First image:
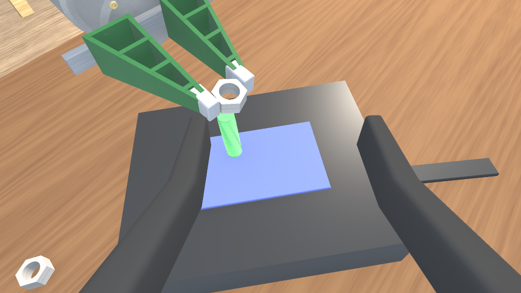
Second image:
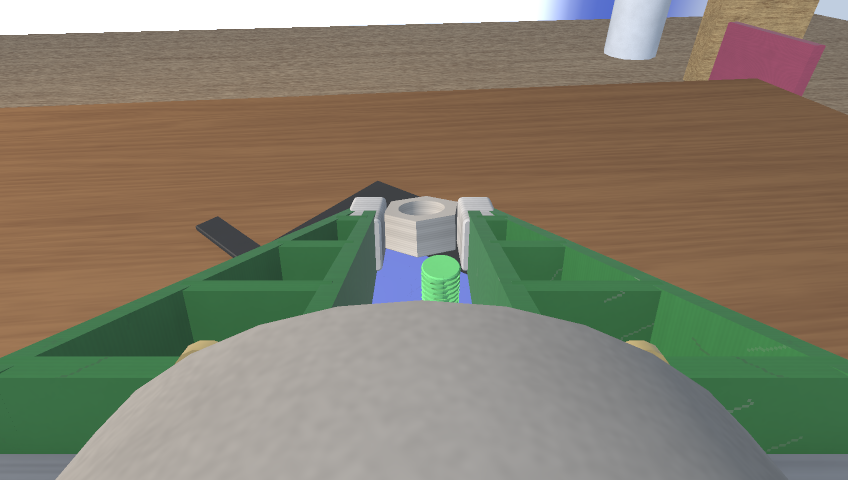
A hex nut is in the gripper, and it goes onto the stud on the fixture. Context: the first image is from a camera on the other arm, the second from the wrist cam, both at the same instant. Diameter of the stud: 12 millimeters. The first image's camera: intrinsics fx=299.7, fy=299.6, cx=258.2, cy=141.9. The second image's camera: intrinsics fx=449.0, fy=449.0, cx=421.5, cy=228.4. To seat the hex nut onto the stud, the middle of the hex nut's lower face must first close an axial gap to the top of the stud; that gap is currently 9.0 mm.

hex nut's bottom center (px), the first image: [229, 101]
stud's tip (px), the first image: [225, 115]
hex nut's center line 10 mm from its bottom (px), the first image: [229, 91]
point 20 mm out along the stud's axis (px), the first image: [219, 93]
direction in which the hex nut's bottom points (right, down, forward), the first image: [-0.10, 0.49, 0.87]
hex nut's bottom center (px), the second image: [422, 241]
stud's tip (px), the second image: [441, 266]
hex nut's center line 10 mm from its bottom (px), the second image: [421, 208]
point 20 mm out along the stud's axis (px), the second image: [442, 208]
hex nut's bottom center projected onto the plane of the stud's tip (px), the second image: [422, 266]
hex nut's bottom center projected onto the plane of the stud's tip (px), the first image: [231, 111]
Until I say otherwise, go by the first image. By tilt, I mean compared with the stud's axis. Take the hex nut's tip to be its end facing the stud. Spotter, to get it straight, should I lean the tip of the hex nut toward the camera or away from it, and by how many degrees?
Toward the camera, 11°
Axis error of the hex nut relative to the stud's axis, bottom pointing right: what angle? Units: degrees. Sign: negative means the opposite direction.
-8
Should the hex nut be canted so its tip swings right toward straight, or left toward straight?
Right
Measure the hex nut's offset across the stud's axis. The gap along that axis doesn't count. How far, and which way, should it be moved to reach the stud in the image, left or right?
4.5 mm left
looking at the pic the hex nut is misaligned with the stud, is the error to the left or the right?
to the right
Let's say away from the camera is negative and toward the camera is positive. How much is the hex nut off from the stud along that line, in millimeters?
-2.9 mm
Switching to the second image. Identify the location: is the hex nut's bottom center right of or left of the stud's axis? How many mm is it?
left, 5.3 mm
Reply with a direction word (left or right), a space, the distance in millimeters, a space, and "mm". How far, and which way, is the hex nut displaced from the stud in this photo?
left 5.3 mm
